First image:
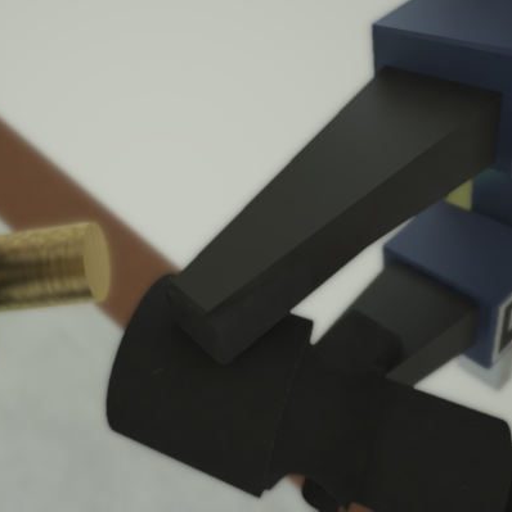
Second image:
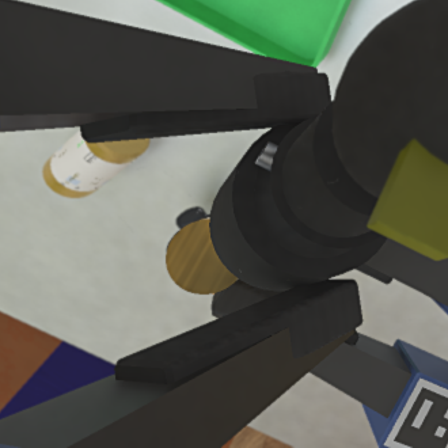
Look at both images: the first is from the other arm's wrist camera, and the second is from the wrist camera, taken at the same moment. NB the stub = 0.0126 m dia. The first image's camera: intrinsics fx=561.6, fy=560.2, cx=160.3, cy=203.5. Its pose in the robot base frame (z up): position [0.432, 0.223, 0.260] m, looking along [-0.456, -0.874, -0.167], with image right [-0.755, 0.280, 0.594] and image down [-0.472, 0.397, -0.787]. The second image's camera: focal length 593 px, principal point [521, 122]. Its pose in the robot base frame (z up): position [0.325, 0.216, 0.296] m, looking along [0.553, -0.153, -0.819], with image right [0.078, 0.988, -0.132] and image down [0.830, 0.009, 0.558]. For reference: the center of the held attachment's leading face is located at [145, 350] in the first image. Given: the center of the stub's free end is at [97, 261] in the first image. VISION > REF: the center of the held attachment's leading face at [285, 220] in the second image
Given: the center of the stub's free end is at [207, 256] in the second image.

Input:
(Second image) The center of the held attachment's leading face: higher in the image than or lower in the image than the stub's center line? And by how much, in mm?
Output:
Higher, 6.5 mm

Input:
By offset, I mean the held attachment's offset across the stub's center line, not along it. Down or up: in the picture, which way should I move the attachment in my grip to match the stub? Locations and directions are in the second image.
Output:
down

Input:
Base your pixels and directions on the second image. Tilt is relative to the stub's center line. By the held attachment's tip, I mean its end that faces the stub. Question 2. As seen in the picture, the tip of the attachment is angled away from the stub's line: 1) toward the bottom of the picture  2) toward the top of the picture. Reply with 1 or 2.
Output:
1

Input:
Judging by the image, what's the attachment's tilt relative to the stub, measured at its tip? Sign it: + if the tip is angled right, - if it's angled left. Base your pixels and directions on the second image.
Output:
-20°

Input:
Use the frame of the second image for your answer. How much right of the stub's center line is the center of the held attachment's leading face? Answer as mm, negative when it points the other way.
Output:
+13.3

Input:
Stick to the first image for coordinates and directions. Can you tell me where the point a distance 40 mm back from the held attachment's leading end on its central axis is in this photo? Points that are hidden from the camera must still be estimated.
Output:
[464, 475]

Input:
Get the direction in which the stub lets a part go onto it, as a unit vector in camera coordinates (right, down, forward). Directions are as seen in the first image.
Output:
[-0.97, 0.14, 0.20]

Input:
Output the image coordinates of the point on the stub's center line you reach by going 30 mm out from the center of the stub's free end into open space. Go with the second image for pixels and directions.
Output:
[140, 292]

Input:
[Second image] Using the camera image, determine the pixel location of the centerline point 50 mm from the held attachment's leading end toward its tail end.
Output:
[411, 128]

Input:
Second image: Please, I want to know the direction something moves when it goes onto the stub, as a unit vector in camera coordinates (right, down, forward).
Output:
[-0.25, 0.08, 0.97]

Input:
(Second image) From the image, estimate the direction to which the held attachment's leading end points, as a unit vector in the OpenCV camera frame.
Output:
[-0.55, 0.31, 0.77]

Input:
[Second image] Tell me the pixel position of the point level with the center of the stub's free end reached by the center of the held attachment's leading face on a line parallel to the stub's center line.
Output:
[291, 216]

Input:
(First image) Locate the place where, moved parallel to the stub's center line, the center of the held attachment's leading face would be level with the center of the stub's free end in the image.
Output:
[91, 355]

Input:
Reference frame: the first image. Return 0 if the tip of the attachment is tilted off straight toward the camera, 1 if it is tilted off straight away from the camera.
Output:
1

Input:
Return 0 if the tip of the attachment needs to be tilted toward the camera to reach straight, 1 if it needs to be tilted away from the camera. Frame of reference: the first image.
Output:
0
